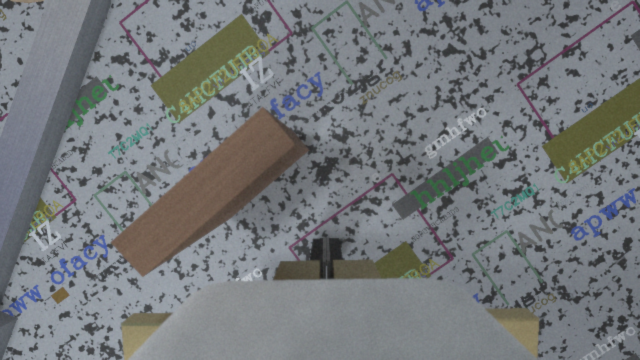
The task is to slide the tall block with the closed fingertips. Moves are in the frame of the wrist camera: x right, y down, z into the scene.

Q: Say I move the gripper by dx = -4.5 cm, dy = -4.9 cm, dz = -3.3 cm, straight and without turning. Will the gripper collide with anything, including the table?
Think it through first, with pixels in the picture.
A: Path of the gripper's tip: (326, 252) to (223, 158)
Height above the table: 0.4 cm to 3.4 cm
After 3.1 cm, a finger hits the tall block at (206, 222).
Answer: Yes
